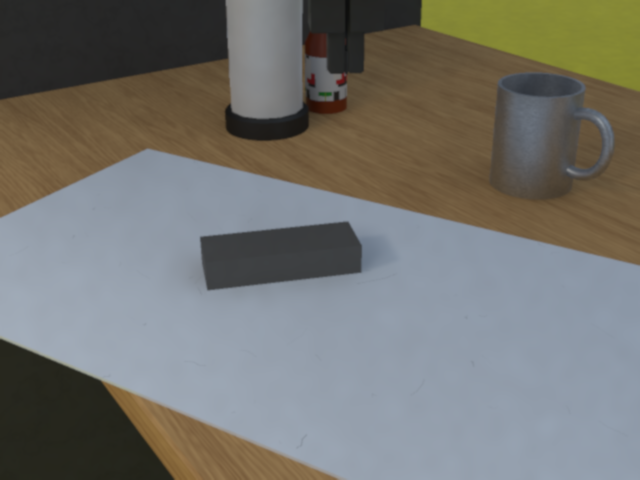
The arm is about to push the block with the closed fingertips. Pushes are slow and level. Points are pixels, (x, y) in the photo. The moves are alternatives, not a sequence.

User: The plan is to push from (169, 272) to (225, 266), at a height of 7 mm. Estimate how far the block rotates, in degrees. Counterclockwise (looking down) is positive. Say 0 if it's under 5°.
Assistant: 0

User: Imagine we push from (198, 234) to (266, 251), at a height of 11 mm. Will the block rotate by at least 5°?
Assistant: Yes

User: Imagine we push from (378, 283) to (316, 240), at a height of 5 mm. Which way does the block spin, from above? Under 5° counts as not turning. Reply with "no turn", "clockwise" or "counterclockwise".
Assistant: counterclockwise

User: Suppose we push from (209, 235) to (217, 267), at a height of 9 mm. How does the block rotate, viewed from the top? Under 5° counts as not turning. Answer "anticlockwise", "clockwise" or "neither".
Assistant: anticlockwise

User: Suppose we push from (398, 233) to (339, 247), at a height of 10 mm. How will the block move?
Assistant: It slides along with almost no turn.

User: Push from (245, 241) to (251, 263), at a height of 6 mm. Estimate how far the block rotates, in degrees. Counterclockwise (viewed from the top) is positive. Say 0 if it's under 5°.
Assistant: 24
